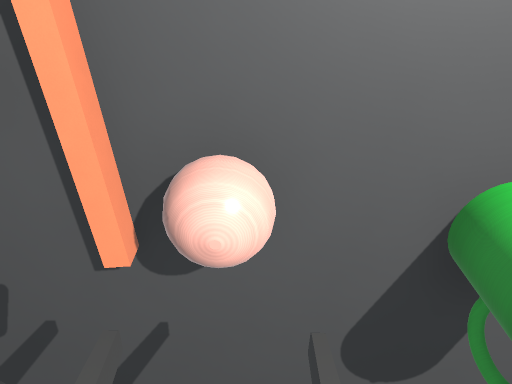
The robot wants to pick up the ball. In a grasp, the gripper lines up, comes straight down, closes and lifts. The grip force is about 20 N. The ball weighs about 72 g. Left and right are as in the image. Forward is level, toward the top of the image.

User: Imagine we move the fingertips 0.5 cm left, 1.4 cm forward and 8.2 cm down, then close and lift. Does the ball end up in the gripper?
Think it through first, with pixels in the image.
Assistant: Open fingertips: (154, 192) and (281, 195)
Their height above the table: 3.4 cm
Way in: clear.
The fingers overlap it by 2.6 cm from their tips.
Width at the pads: 5.7 cm
Once gripped, the pads press on it about 15° from head-on.
Weight: about 72 g
Center of mass: (219, 210), 1.3 cm horizontally from the middle of where it's gripped
The pads can hold that.
Answer: Yes

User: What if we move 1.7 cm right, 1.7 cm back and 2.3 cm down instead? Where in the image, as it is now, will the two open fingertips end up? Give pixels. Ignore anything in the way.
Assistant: (182, 321) and (338, 323)

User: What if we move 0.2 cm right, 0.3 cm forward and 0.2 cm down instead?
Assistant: (126, 329) and (314, 331)
